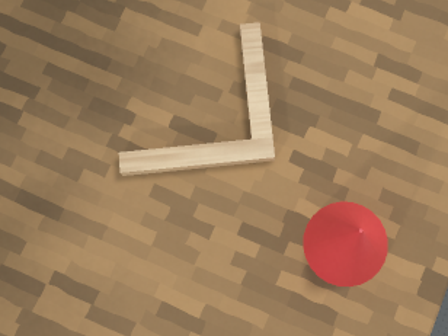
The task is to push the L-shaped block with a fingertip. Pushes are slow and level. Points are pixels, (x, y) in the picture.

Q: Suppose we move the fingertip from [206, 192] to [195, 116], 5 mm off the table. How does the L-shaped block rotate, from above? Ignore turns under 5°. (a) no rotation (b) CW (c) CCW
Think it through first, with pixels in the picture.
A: In the picture, it goes mostly up.
The center of mass is at [223, 122].
The push's line passes left of the center of mass.
Pushing up, left of the center of mass, turns it clockwise.
Answer: b
